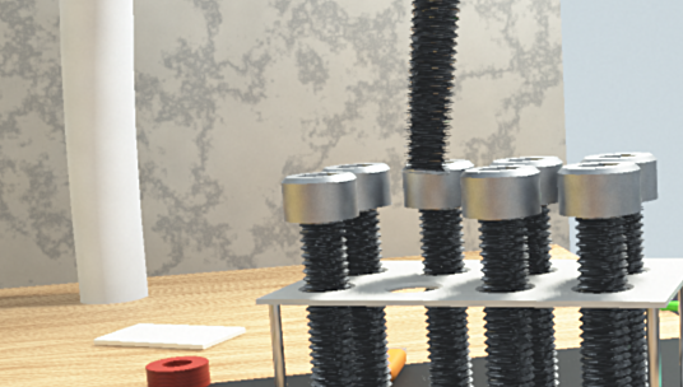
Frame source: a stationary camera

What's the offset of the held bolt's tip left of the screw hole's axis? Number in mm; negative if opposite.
-8

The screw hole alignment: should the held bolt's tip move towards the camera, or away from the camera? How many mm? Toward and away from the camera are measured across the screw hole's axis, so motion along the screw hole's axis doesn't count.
Can't tell exactly from this view: somewhere between 6 mm towards and 7 mm away. A closer look or another angle would help.

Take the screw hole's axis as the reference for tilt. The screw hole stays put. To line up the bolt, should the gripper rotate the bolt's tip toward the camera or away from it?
Rotate the tip 5° away from the camera.

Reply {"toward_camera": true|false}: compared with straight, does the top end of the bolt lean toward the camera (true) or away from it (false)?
{"toward_camera": false}

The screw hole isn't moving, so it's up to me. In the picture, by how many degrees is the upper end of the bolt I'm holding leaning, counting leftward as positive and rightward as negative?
-7°

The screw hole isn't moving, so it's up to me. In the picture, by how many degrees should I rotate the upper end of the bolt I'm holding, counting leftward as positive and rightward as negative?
7°

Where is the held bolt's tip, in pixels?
(425, 173)

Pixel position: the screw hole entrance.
(413, 287)

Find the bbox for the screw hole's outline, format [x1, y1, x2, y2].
[387, 282, 439, 292]

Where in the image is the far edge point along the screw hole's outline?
(413, 283)

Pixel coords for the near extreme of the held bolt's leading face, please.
(426, 173)

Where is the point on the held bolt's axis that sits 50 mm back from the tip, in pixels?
(433, 46)

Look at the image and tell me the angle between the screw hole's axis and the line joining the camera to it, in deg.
80°

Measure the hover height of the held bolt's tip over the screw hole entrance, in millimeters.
46 mm

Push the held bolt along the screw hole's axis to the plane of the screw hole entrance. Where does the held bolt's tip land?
(432, 288)
